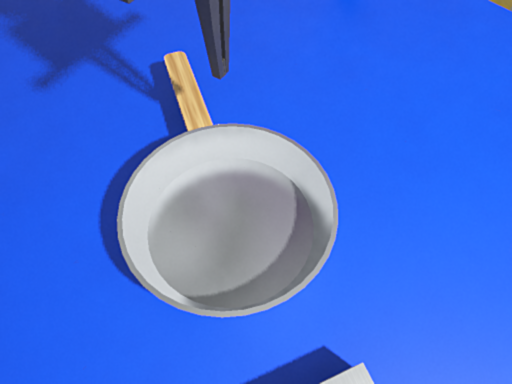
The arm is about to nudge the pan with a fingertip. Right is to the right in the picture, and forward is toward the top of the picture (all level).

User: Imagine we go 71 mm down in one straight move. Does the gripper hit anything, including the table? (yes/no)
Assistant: yes
